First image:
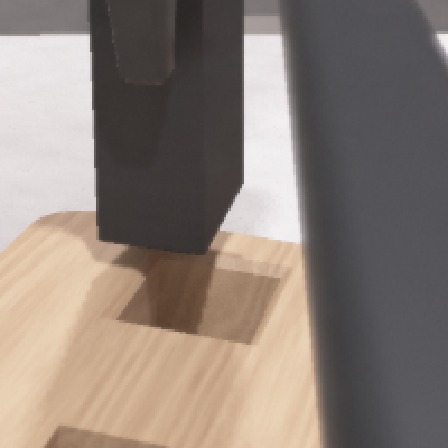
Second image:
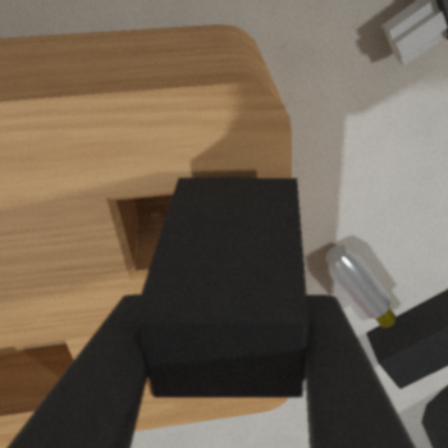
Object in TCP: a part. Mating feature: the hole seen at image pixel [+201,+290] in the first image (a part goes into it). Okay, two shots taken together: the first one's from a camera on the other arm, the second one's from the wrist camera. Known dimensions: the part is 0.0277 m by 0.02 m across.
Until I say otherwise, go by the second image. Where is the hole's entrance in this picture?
(184, 234)

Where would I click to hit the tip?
(239, 213)

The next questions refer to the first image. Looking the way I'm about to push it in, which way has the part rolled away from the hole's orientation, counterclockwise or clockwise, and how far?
Clockwise, 2°.

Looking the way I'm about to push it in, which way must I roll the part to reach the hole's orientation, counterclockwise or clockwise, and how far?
Counterclockwise, 2°.

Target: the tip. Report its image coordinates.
(173, 214)

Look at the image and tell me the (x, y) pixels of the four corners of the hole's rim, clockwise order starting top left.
(161, 248), (281, 269), (248, 339), (112, 314)

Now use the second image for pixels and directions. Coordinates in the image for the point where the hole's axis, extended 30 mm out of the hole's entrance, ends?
(187, 311)

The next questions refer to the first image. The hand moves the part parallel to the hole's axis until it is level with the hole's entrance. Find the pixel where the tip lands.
(170, 251)

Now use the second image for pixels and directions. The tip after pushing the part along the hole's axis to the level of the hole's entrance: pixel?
(236, 198)

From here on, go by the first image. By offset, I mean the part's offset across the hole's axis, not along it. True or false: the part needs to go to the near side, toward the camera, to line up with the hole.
True

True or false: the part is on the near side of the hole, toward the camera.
False

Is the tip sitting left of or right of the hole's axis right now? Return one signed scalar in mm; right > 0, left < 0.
-6

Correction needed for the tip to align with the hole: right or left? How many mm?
right, 6 mm

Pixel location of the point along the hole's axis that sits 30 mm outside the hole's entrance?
(214, 125)

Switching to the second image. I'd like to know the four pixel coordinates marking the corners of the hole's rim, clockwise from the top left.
(115, 203), (238, 191), (244, 262), (135, 274)

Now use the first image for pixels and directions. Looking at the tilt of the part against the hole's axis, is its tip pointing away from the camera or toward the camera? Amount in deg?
away, 8°

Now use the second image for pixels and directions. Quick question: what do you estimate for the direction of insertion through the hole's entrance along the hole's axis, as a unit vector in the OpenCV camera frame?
[-0.17, -0.67, 0.72]

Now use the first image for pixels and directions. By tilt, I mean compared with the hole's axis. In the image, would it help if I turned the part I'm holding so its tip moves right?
No

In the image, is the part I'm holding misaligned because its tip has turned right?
Yes

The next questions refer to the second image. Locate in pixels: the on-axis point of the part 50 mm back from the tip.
(225, 360)

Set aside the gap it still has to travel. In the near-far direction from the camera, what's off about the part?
It's too near the camera.

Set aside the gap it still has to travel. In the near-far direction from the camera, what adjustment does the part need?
Move it farther from the camera.

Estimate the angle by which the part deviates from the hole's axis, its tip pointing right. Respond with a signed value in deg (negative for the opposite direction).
9

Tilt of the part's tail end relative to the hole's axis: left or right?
left
